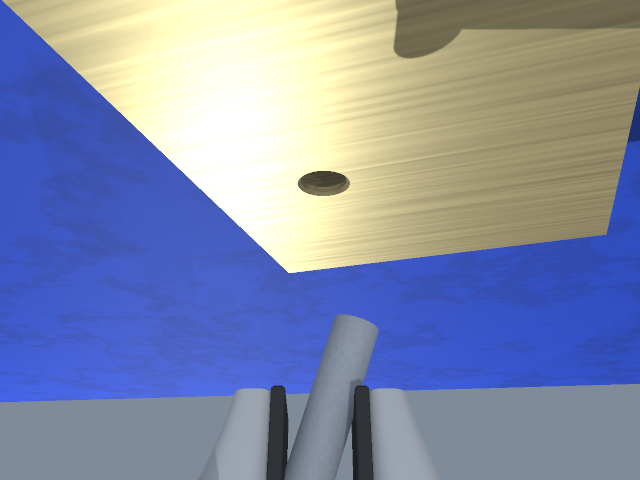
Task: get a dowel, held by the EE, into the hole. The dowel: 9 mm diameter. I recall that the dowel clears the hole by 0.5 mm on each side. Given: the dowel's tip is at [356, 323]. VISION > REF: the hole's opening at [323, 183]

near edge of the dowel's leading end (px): [357, 316]
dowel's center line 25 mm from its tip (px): [317, 451]
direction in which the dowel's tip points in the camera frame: [0.31, -0.87, 0.39]
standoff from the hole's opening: 31.1 mm
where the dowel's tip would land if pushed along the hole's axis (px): [352, 184]
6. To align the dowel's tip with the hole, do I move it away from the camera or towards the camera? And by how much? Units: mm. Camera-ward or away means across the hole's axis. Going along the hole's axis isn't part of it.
towards, 0.5 mm
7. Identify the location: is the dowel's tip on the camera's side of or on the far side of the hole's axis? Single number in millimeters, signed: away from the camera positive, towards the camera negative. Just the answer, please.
+0.5
